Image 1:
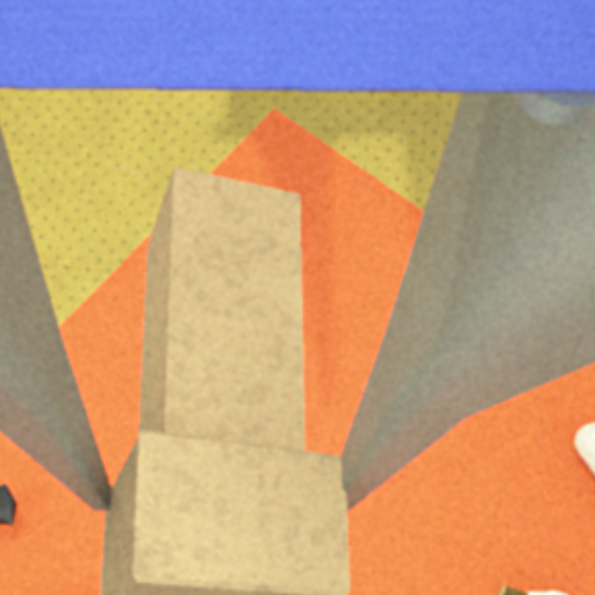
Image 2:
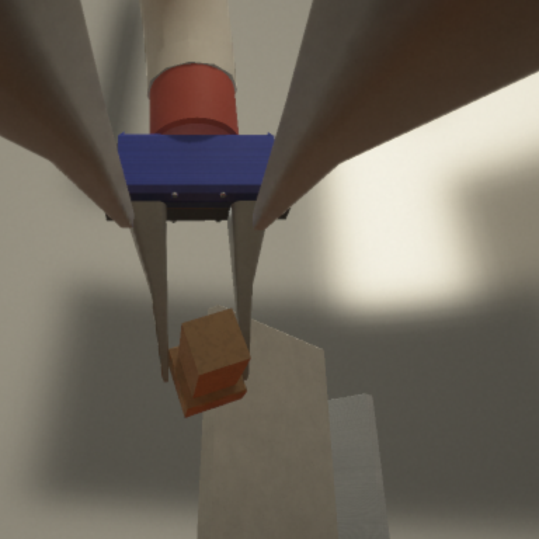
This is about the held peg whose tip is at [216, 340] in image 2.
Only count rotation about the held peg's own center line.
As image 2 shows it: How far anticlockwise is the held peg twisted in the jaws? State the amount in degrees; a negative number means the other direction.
17
